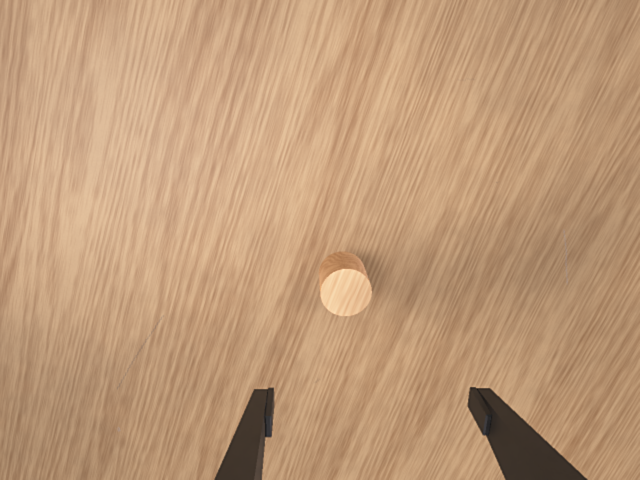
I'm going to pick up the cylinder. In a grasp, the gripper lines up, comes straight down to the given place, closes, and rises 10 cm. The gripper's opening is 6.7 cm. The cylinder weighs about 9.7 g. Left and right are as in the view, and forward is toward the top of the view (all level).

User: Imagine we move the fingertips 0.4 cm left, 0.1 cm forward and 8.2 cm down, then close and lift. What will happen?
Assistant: The fingers miss it, and close on air.

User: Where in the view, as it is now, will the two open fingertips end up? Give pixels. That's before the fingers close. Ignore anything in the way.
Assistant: (275, 294) and (405, 294)

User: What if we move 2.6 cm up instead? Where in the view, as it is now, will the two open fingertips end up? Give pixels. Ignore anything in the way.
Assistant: (269, 454) and (499, 452)

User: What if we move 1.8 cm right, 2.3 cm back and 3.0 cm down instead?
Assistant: (322, 398) and (479, 397)

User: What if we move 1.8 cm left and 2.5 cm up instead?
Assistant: (206, 453) and (436, 451)
